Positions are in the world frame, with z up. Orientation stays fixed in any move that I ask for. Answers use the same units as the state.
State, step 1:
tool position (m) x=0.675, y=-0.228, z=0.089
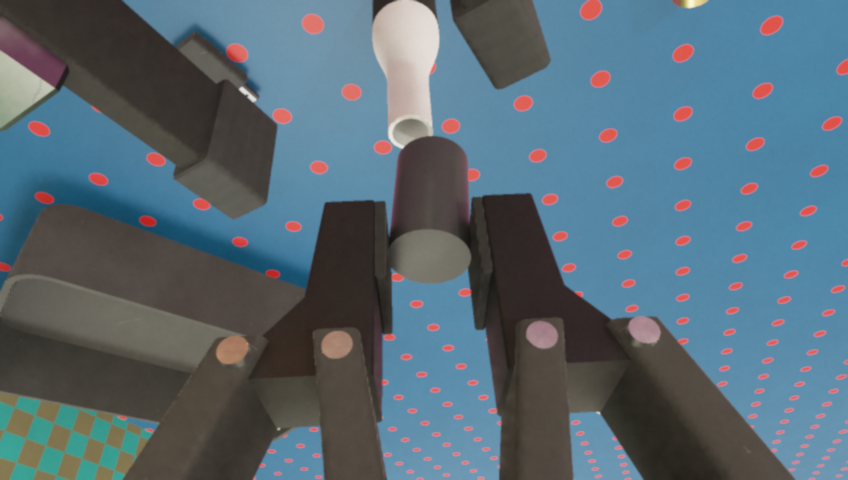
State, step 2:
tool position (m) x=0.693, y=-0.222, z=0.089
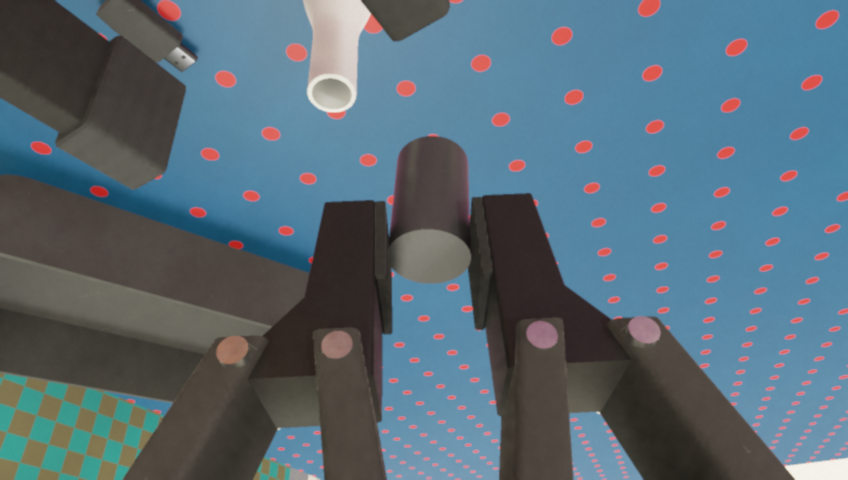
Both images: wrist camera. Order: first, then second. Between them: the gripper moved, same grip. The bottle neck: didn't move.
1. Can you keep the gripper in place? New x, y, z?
x=0.693, y=-0.222, z=0.089
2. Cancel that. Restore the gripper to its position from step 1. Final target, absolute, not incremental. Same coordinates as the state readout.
x=0.675, y=-0.228, z=0.089
